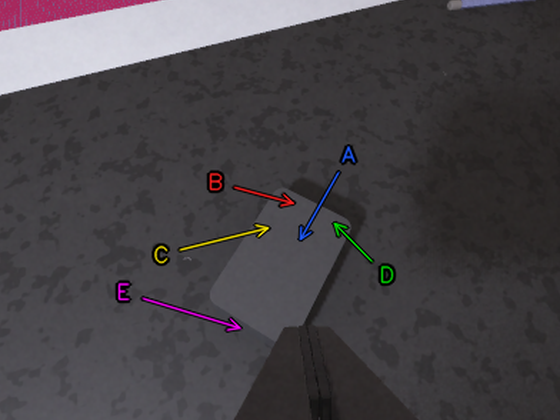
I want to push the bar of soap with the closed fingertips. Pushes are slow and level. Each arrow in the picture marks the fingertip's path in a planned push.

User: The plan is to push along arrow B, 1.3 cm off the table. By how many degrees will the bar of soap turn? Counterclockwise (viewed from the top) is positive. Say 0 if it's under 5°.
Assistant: -25
